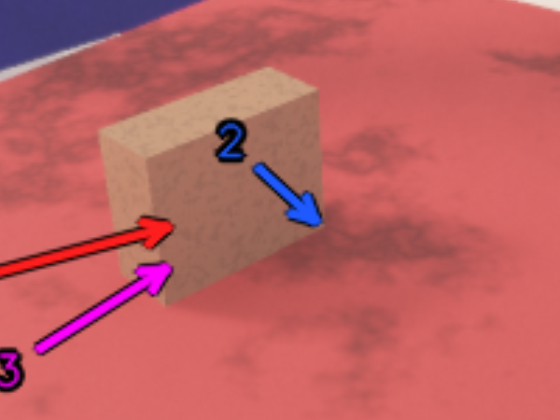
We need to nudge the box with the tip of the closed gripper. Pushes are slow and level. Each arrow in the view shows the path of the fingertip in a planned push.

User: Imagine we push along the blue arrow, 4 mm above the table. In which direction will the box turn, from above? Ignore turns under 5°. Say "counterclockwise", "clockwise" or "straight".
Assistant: clockwise
